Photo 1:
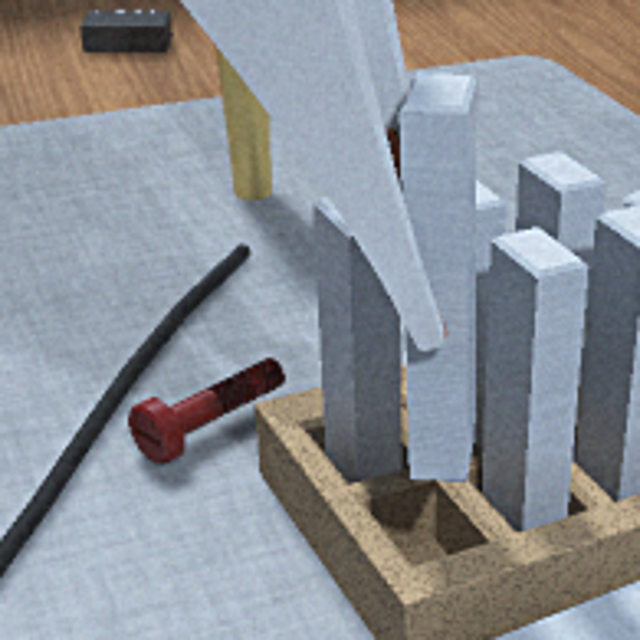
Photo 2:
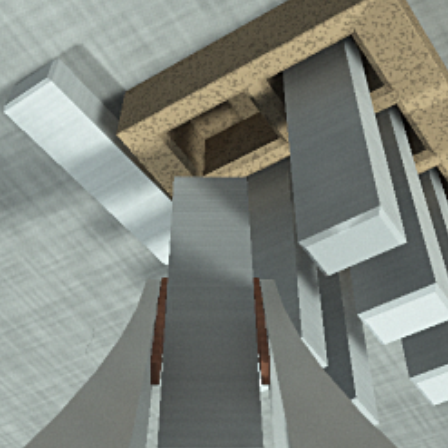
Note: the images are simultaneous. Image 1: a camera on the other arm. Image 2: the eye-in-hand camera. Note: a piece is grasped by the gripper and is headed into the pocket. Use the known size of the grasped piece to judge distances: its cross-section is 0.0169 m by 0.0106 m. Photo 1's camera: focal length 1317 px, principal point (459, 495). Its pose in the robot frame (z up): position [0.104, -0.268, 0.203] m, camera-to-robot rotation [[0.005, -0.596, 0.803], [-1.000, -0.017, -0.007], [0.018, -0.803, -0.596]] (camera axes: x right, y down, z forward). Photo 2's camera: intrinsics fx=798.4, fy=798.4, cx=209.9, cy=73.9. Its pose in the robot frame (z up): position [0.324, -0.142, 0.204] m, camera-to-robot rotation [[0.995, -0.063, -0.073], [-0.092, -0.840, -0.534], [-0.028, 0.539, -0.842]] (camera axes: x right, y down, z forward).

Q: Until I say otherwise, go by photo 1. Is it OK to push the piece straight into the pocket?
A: No. Roll the piece 34° anticlockwise, as seen from its rear end. Move the piece 3.5 mm to the left and 3.0 mm further from the camera. Then push it straight in.
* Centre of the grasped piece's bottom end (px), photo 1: (443, 459)
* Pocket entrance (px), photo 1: (424, 515)
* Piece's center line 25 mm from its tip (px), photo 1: (442, 342)
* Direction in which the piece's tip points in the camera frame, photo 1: [0.00, 0.82, 0.57]
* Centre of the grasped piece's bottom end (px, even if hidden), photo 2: (210, 192)
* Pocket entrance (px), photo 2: (222, 138)
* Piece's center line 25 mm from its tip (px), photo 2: (210, 269)
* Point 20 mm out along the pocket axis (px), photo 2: (221, 191)
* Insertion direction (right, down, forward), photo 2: [0.03, -0.54, 0.84]
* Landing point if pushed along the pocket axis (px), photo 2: (212, 150)
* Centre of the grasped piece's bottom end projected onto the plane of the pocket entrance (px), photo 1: (442, 525)

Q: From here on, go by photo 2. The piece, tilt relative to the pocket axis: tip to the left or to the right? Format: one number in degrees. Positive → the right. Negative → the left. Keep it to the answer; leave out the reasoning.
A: -2

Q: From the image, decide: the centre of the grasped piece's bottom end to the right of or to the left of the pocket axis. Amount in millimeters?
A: 2.6 mm left

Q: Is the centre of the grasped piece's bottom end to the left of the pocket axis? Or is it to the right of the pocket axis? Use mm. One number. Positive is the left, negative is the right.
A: 2.6

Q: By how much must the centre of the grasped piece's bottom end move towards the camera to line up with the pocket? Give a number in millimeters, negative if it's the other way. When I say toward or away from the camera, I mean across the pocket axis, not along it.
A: 3.8
